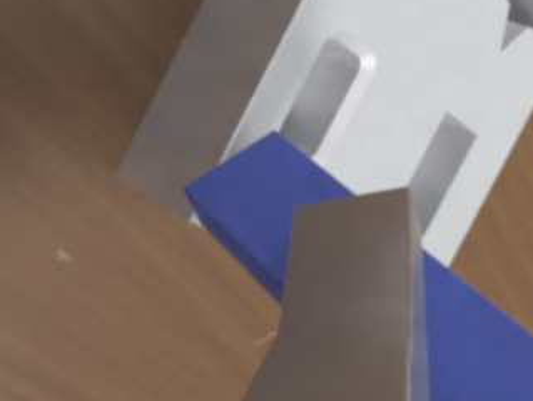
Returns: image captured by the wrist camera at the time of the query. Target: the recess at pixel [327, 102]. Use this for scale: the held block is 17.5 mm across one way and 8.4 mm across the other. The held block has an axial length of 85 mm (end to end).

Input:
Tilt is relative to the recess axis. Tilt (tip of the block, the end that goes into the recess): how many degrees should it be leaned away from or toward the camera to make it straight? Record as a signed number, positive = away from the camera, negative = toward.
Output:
-6°
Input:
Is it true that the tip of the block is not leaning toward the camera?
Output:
Yes
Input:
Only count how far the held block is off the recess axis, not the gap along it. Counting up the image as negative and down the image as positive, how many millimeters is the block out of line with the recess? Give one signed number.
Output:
+17.3 mm
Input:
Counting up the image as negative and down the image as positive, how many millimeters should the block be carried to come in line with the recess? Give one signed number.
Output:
-17.3 mm
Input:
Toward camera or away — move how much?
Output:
17.1 mm away from the camera.
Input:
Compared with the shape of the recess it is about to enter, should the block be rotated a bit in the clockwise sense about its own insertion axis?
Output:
No
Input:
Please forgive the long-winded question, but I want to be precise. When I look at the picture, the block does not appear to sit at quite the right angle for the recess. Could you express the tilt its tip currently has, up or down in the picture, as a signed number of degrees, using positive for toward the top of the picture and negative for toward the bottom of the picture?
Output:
+8°
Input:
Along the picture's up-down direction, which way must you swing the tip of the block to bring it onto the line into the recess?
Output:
Downward
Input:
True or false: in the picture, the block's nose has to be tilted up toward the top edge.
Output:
False
